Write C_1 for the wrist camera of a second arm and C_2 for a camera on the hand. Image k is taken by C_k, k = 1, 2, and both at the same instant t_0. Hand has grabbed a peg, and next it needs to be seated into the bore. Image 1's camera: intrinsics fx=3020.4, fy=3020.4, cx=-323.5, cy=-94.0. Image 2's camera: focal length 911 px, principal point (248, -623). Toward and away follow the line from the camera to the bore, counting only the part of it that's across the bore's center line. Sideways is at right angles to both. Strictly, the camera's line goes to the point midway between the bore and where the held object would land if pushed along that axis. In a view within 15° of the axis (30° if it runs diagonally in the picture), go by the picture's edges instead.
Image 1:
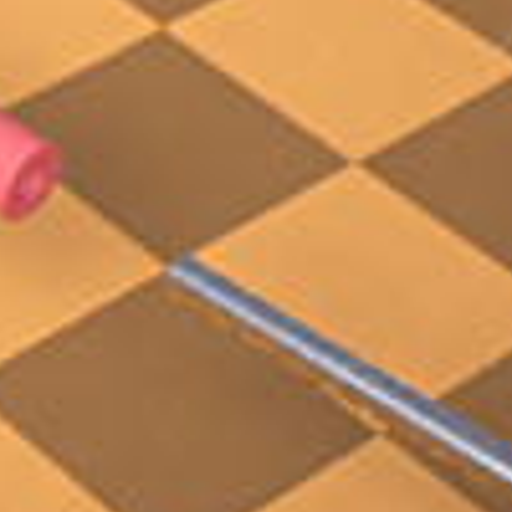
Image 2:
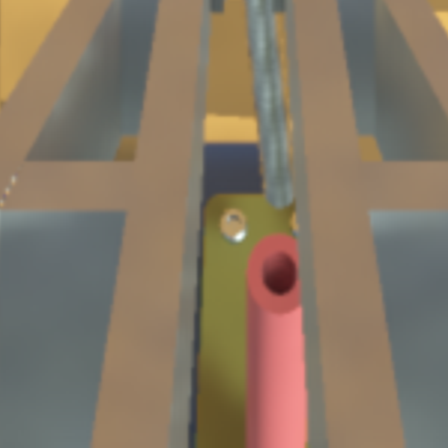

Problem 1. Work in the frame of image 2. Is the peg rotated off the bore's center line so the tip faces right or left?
Right

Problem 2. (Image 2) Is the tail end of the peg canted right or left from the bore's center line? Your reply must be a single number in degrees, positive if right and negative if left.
-5.1

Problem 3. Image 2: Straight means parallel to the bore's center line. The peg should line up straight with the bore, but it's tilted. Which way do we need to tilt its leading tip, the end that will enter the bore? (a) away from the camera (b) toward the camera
a

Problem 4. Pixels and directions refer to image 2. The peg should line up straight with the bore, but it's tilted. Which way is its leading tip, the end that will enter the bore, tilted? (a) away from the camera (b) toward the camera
b

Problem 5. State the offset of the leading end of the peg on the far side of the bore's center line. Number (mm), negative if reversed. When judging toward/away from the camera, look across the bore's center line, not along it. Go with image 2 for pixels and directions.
-0.5

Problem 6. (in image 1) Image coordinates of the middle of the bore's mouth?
(32, 183)

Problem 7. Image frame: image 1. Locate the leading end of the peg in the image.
(175, 272)

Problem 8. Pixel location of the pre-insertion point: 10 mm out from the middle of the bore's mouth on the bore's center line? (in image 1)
(112, 236)

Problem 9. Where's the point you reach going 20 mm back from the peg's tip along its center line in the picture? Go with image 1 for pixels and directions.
(360, 384)

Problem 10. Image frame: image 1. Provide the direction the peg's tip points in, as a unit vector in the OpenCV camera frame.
[-0.75, -0.44, 0.49]

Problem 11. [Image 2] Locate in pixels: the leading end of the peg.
(280, 188)

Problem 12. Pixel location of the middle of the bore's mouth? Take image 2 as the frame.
(279, 272)

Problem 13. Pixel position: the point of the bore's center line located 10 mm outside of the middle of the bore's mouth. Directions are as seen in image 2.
(280, 222)

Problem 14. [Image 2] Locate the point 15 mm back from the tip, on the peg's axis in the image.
(270, 100)

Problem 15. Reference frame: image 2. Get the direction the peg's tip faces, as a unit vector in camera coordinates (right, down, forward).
[0.09, 0.96, 0.28]

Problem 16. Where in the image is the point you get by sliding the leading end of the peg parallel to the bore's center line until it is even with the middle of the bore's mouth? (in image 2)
(278, 277)

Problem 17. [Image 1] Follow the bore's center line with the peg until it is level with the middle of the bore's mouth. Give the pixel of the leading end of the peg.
(34, 179)
